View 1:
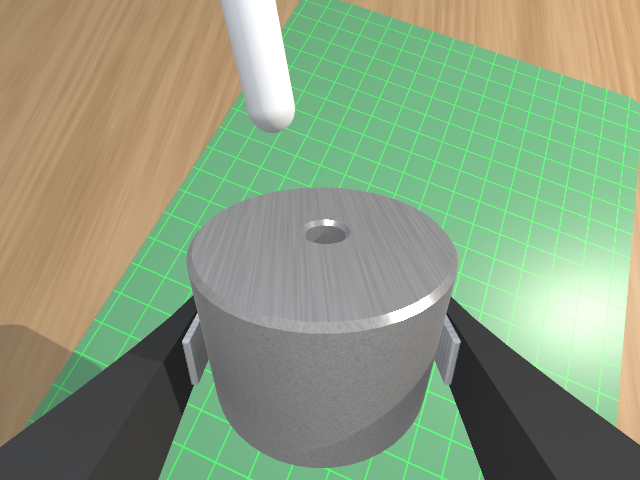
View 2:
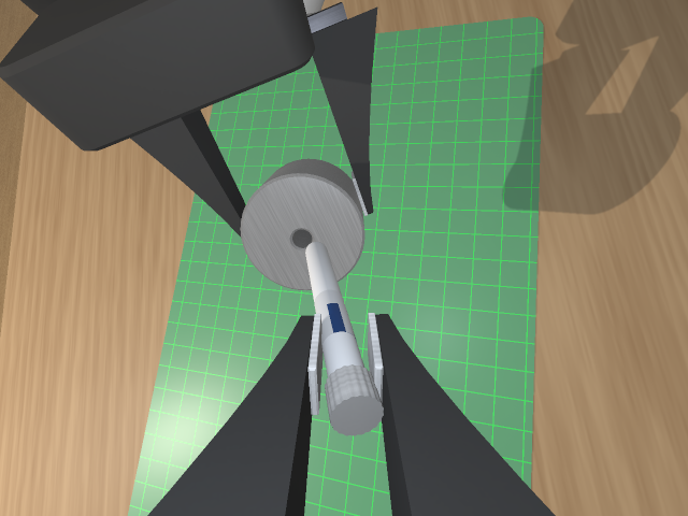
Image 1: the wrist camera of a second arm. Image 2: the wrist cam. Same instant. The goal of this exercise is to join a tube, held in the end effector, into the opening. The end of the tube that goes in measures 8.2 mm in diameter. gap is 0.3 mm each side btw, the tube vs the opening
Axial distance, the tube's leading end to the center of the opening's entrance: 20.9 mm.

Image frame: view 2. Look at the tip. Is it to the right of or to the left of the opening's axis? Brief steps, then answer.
Tip at (315, 248), opening at (302, 239)
Gap along the axis ≈ 20.9 mm
Pushed straight in, it lands at (319, 229)
Its miss has a component of 14.3 px to the right
Scale that way ≈ 2.31 px/mm
Offset = 14.3 / 2.31 = 6.2 mm
Answer: Right
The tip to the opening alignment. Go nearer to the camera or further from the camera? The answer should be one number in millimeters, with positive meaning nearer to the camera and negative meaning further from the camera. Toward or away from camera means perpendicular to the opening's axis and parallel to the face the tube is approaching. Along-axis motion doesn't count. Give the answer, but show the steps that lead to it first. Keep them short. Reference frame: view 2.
View 2: tip at (315, 248), opening at (302, 239)
View 1: tip at (276, 132), opening at (325, 231)
Let g be the gap along the axis, d the offset away from view 2's camera, and s the offset to the right in view 2
s ≈ 6.2 mm
In view 2 it looks 1.5 mm out along the axis: 0.38 g + 0.92 d - 0.05 s = 1.5
In view 1 it looks 17.4 mm out along the axis: 0.88 g + 0.39 d + 0.28 s = 17.4
Solving: g = 20.7 mm, d = -6.6 mm
Answer: -6.6
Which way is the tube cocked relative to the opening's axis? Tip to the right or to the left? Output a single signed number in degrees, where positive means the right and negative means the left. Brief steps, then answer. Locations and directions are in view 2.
Tip at (315, 248)
50 mm back along its center line: (334, 323)
If it were straight, that would be at (298, 323)
The difference has a component of 34.7 px to the right
At about 3.87 px/mm, that's 34.7 / 3.87 = 9.0 mm
Its back end leans asin(9.0 / 50) = 10° that way, so its tip points to the left
Answer: -10
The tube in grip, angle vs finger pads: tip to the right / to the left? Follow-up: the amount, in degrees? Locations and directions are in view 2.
Left, 9°
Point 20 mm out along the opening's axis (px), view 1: (326, 135)
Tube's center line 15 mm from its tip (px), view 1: (255, 34)
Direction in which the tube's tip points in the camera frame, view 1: [0.16, 0.88, 0.44]
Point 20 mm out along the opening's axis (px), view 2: (295, 258)
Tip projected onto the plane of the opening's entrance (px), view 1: (282, 234)
